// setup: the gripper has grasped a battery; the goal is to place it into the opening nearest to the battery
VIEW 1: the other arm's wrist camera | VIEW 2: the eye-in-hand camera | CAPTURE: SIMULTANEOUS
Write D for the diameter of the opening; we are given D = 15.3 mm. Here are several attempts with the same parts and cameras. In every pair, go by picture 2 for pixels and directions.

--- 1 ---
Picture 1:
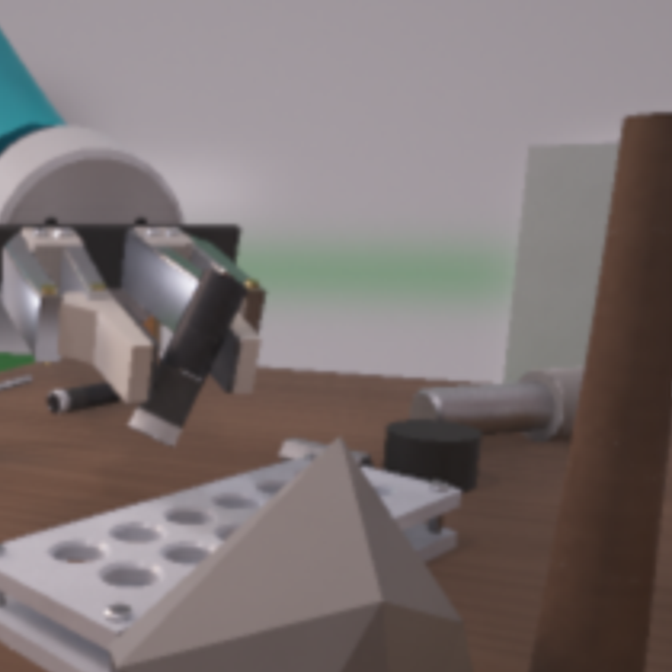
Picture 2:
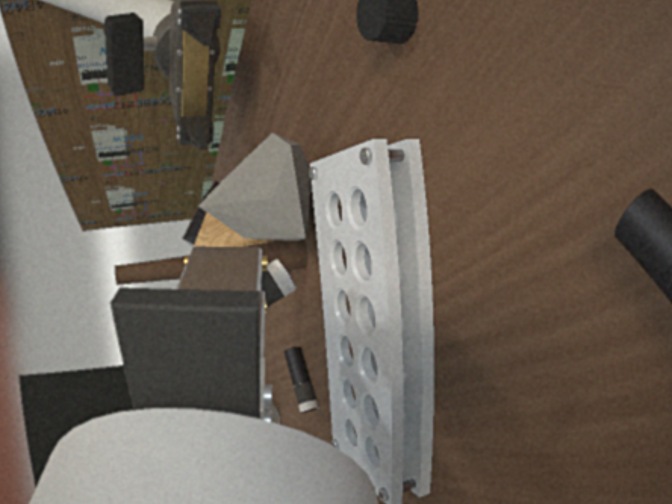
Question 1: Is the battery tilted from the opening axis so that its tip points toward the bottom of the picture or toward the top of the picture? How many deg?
Up, 24 degrees
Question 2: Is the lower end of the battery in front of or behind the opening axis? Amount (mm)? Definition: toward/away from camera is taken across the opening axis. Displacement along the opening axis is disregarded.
Behind, 5.0 mm
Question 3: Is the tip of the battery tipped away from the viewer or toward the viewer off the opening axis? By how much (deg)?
Toward, 14 degrees
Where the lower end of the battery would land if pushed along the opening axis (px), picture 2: (355, 264)
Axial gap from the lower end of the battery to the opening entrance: 30.5 mm

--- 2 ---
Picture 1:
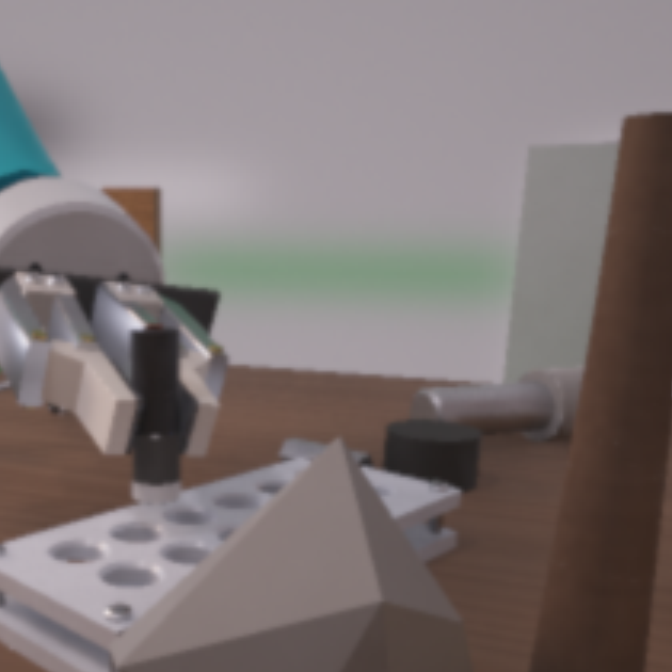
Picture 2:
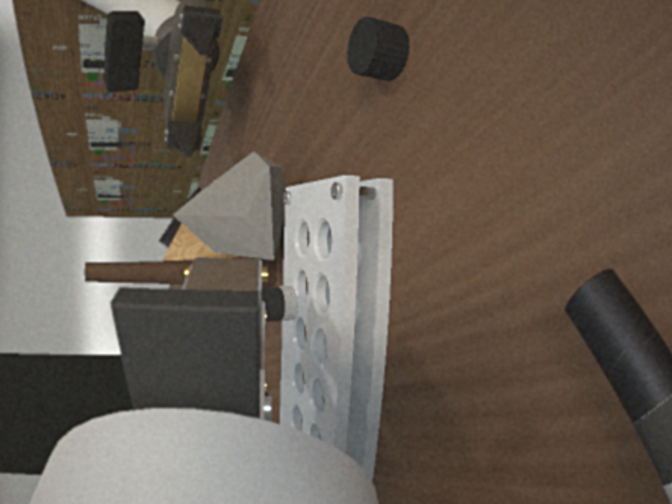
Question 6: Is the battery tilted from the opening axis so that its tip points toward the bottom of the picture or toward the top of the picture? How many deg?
Up, 1 degree
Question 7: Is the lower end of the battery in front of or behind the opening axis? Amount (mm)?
Behind, 4.9 mm
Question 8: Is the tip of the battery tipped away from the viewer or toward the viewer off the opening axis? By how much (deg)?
Away, 2 degrees
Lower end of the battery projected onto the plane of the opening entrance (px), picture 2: (316, 301)
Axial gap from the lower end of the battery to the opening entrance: 11.1 mm

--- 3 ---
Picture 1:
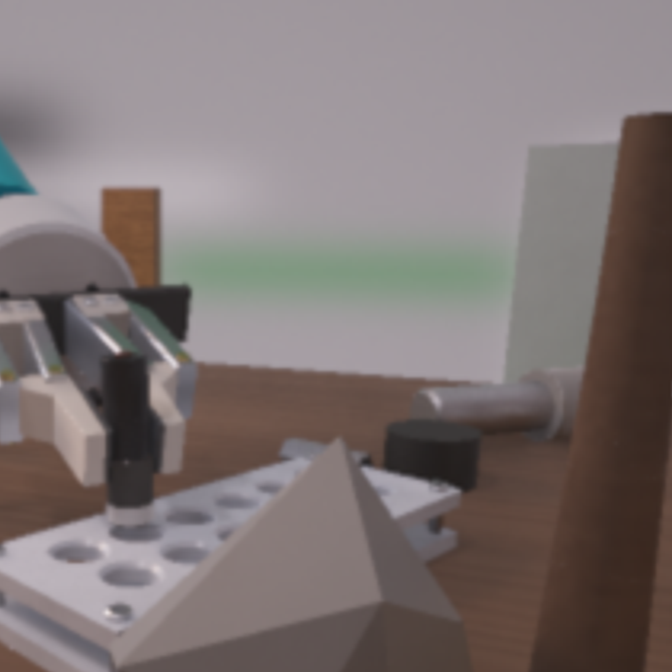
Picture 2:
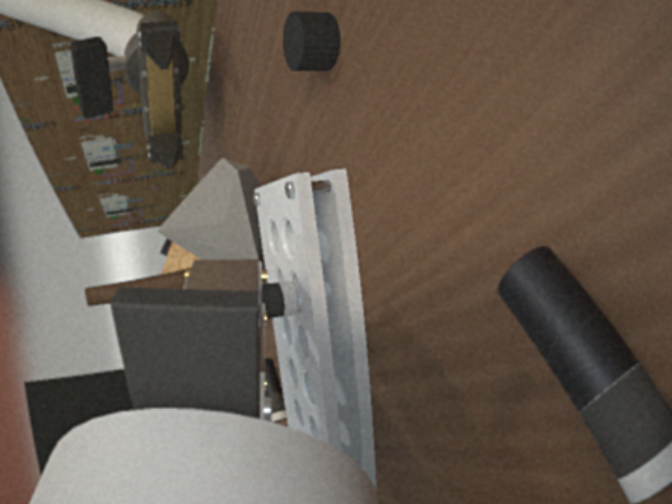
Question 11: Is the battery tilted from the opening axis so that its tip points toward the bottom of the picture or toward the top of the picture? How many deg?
Down, 2 degrees
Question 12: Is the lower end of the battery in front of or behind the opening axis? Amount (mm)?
In front, 4.0 mm
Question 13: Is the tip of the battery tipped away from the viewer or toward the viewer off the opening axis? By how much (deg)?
Away, 1 degree
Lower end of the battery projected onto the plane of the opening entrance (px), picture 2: (298, 296)
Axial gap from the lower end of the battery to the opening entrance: 2.8 mm
